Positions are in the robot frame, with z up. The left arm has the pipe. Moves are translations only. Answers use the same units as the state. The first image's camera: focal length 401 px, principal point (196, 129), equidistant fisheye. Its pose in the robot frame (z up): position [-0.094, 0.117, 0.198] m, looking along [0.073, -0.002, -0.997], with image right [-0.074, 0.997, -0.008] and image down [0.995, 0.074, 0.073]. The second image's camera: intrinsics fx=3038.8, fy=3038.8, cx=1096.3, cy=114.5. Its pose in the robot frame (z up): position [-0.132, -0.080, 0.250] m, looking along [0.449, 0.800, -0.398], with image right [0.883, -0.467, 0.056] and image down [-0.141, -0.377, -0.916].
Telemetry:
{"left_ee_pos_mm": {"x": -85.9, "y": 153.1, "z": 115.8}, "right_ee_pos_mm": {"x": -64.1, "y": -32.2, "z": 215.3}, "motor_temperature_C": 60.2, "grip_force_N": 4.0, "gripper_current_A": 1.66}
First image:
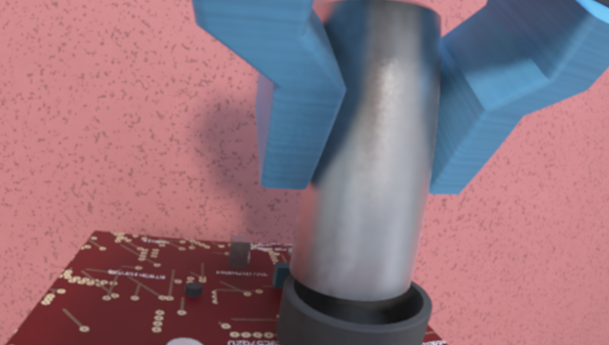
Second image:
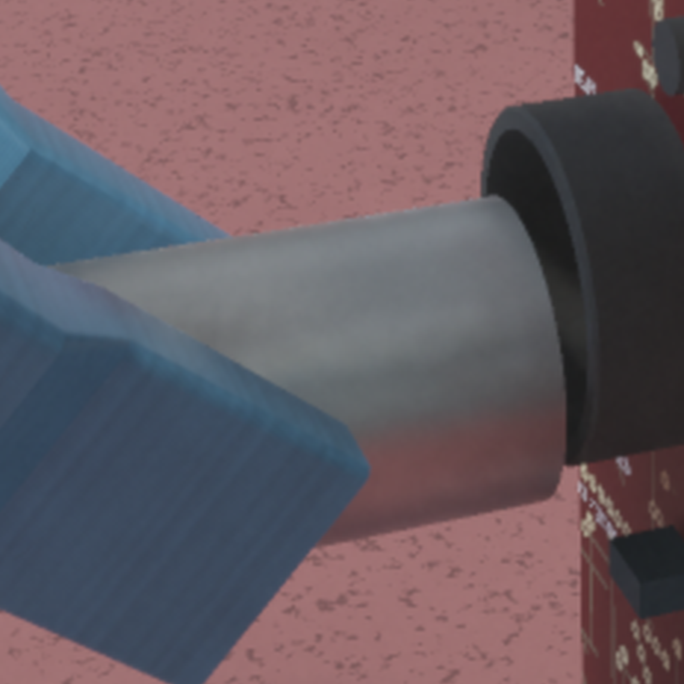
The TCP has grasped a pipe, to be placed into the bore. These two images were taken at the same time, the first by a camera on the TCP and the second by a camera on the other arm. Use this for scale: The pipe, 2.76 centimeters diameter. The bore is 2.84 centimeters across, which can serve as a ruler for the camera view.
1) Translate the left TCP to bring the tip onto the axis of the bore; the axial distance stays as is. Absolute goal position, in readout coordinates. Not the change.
{"x": -85.9, "y": 153.5, "z": 121.4}
